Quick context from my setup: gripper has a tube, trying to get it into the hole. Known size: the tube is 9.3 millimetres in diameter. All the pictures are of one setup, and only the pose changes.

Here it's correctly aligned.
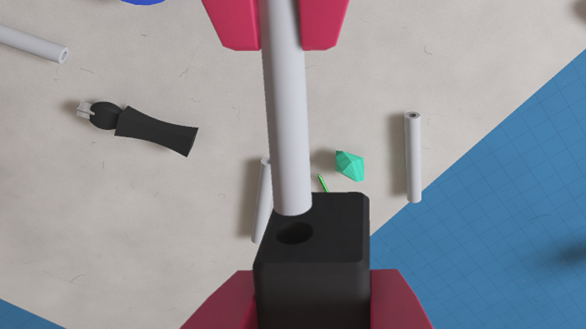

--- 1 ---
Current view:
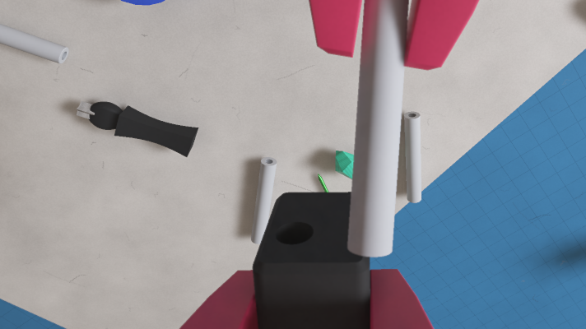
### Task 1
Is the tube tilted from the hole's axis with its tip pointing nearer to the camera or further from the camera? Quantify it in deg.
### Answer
17° nearer

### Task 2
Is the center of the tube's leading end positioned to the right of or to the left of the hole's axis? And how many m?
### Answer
0.0170 m right

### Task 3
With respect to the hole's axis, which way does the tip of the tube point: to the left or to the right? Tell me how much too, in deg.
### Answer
6° left

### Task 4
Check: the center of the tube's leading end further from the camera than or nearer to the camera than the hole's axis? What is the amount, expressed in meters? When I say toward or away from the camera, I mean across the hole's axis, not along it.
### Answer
0.0201 m nearer

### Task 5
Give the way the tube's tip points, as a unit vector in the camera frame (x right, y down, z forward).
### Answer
[-0.07, 1.00, 0.01]

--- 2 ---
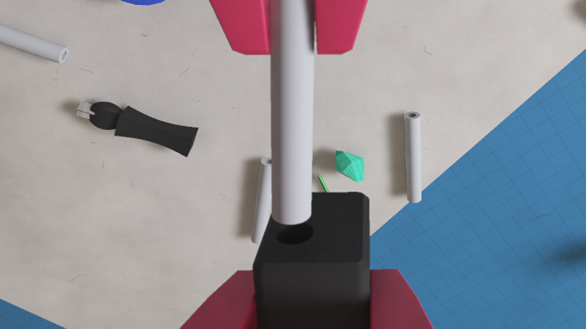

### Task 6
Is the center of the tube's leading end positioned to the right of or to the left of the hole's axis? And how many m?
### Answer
0.0004 m left

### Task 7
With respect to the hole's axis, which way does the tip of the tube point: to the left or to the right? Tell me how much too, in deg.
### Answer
3° left

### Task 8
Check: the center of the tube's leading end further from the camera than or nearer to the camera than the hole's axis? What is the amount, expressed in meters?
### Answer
0.0036 m nearer

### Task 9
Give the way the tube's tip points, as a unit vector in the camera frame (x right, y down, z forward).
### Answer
[-0.06, 0.95, 0.30]

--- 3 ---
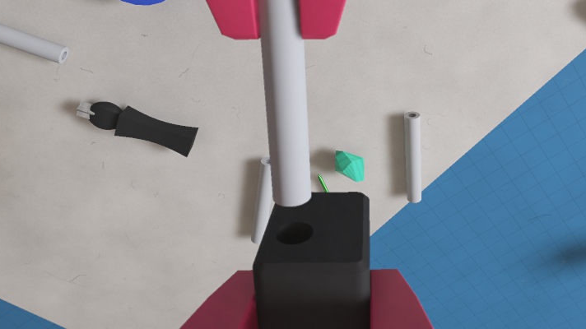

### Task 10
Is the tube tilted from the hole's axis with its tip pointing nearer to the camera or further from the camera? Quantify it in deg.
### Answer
0°

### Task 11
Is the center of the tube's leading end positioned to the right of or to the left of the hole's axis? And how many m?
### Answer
0.0000 m

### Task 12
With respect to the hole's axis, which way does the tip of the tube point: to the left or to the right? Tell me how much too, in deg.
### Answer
0°

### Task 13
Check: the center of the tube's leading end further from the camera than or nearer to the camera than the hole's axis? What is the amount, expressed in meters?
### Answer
0.0000 m

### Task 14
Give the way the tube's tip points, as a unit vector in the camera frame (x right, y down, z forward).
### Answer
[0.00, 0.95, 0.31]

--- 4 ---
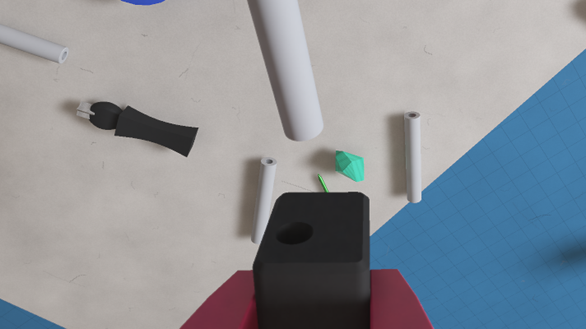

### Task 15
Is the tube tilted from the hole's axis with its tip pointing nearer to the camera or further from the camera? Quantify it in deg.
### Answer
18° further

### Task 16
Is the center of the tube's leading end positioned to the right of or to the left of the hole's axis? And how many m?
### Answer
0.0037 m right

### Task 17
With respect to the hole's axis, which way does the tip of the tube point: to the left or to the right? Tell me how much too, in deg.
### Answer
9° right

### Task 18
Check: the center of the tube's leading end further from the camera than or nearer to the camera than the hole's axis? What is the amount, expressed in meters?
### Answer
0.0002 m further

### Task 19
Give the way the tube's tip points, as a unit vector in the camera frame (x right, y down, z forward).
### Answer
[0.10, 0.79, 0.60]

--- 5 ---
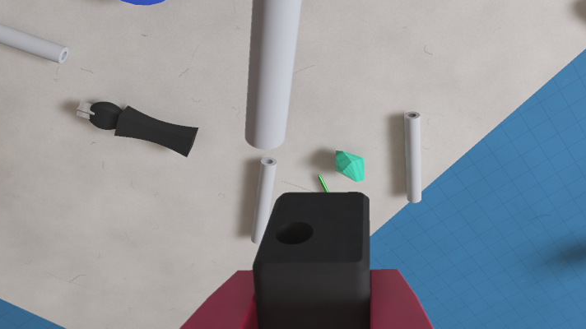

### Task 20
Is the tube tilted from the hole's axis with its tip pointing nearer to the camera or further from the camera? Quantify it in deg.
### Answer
19° further

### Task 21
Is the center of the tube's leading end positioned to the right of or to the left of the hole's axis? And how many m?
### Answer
0.0054 m left

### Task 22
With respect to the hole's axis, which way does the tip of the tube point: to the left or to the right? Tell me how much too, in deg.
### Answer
8° left

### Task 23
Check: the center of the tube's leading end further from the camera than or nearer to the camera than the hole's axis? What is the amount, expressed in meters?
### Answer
0.0025 m further

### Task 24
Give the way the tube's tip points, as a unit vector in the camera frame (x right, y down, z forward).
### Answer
[-0.19, 0.81, 0.56]

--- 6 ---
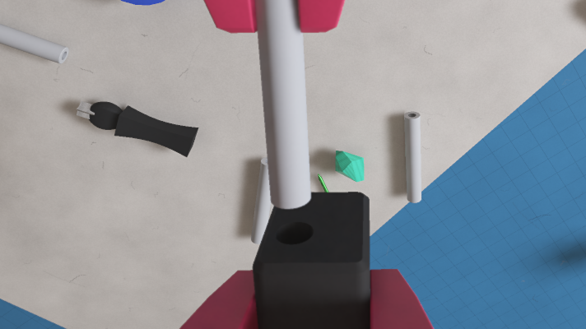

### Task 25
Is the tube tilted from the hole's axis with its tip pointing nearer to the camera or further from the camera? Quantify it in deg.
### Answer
0°

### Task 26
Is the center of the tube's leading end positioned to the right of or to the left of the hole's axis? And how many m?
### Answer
0.0004 m left

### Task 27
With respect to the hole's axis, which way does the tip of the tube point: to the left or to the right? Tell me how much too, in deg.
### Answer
0°

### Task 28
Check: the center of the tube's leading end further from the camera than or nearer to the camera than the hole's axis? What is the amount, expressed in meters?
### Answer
0.0046 m nearer

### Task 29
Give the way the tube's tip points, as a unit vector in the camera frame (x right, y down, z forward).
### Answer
[0.00, 0.95, 0.30]

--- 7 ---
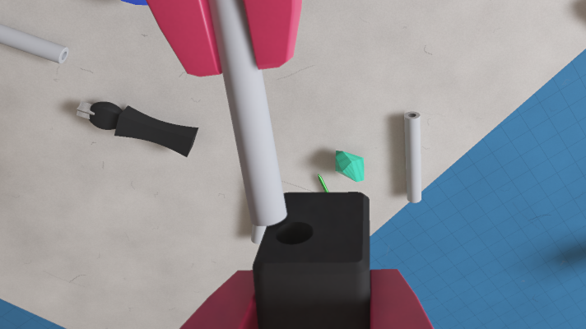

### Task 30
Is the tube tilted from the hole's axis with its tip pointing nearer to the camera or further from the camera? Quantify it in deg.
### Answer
7° nearer

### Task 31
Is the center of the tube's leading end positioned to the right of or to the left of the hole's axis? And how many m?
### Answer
0.0061 m left

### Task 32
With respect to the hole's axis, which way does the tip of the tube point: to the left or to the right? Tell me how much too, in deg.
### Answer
5° right

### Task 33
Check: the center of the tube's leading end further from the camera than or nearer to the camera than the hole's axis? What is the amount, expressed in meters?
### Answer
0.0071 m further

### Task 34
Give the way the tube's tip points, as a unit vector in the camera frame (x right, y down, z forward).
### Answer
[0.12, 0.97, 0.21]
